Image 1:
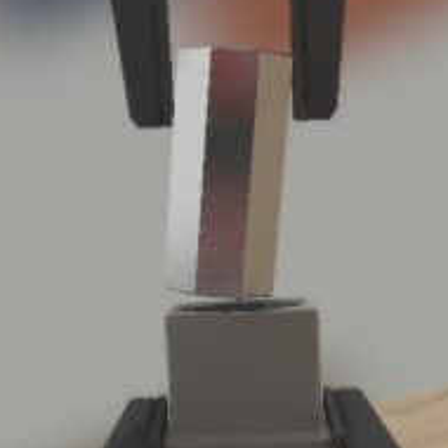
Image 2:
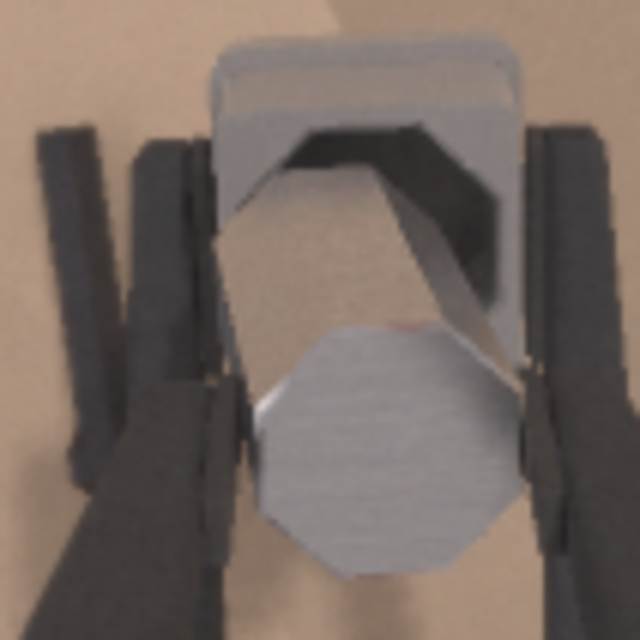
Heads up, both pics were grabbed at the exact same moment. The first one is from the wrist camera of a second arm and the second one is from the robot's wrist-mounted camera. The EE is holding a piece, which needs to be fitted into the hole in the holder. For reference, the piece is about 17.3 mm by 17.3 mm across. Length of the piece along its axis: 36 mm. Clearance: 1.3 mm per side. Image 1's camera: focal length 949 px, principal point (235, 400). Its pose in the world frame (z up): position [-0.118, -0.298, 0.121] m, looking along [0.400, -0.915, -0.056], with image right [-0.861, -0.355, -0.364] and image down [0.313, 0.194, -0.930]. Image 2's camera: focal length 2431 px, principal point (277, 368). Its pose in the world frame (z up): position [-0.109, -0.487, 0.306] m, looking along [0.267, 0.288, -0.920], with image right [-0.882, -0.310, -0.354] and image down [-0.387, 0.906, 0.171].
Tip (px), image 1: (218, 289)
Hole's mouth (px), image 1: (241, 305)
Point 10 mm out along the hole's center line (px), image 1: (238, 243)
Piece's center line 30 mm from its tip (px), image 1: (232, 96)
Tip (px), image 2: (326, 274)
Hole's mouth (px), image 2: (371, 255)
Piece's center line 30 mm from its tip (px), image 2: (378, 417)
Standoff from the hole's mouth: 2.7 mm
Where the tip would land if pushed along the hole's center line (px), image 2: (327, 265)
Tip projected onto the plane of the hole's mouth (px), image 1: (219, 306)
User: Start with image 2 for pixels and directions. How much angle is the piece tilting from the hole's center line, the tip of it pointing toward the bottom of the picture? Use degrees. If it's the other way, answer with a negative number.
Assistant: -3
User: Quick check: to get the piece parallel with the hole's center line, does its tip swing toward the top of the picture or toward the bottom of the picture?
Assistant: Down
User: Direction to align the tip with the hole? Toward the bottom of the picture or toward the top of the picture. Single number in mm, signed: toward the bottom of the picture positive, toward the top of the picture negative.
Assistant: -0.8
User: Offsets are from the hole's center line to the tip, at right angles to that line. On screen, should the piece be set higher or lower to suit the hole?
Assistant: higher
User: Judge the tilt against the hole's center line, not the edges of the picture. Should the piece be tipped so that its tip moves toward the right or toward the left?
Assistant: Its tip should move toward the right.
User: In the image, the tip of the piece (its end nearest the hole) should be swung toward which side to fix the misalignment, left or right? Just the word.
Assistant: right
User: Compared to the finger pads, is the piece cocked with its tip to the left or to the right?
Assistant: Left
